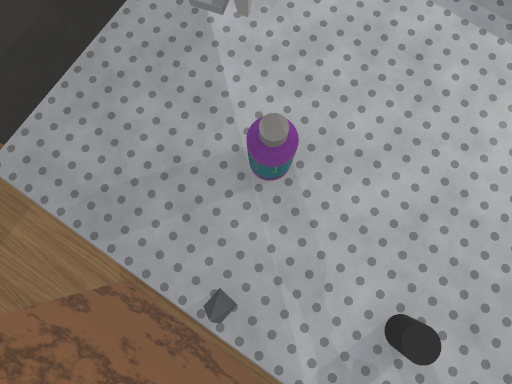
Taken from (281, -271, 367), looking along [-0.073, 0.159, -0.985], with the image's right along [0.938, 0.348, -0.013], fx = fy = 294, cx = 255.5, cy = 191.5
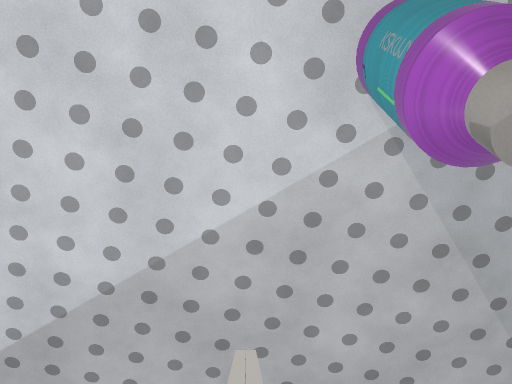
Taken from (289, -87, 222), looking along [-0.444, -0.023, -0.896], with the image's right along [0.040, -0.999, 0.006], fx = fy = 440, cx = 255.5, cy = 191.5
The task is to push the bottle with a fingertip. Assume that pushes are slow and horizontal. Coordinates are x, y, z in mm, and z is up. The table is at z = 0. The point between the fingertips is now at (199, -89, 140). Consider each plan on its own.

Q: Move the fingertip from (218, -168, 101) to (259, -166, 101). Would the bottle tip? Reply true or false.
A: true

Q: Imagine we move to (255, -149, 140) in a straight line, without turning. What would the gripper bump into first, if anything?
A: Nothing

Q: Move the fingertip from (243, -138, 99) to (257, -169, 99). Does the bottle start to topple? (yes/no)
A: yes

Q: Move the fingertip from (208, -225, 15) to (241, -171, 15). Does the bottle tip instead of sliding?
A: No.
